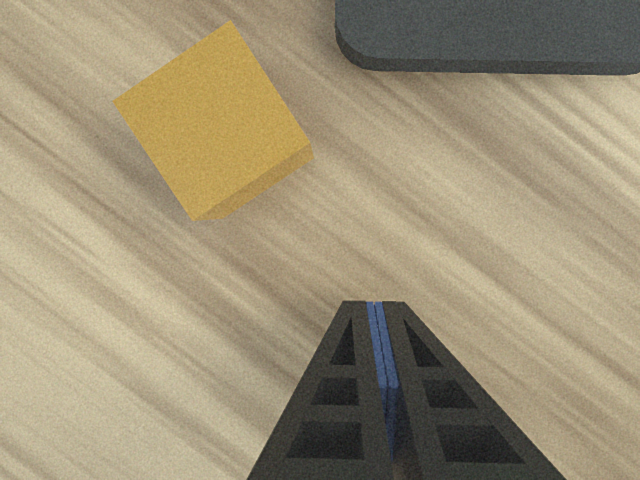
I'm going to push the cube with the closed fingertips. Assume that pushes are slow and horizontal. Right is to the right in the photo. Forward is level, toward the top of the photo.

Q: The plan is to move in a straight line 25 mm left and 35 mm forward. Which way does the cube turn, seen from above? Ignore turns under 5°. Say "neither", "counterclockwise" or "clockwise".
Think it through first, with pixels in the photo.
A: The push goes from (371, 335) to (252, 171).
In the photo, it goes mostly up.
The center of mass is at (226, 133).
The push's line passes through the center of mass.
Pushing up, through the center of mass, slides it with almost no turn.
Answer: neither

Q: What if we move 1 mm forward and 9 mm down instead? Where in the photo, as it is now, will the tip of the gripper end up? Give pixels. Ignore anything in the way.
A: (367, 321)
